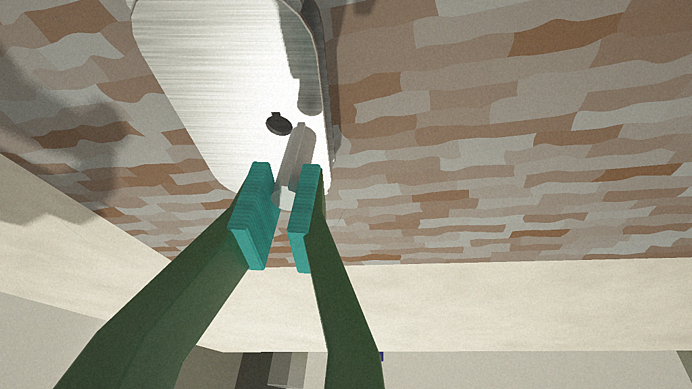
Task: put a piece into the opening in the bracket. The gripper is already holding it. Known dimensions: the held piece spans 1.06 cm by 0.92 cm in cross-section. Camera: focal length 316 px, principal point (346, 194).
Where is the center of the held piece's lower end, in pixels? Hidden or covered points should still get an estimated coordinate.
(303, 136)

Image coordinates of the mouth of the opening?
(279, 126)

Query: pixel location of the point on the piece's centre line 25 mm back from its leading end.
(289, 189)

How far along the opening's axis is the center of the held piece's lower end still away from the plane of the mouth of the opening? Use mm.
8.2 mm

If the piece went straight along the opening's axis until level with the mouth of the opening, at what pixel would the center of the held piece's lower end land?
(307, 120)

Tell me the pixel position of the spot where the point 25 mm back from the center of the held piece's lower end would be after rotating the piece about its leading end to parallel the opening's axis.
(290, 194)

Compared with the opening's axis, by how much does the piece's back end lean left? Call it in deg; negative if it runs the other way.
2

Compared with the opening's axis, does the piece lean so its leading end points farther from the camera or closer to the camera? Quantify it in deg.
farther, 6°

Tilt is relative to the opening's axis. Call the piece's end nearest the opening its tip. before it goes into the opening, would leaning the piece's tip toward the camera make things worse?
no

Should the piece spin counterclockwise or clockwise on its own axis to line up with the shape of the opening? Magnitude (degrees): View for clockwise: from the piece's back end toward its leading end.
counterclockwise, 1°

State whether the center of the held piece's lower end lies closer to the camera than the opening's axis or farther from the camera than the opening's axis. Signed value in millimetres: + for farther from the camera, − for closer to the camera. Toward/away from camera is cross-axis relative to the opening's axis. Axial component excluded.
-6.5

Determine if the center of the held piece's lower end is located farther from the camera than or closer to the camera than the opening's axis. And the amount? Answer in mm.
closer, 6.5 mm
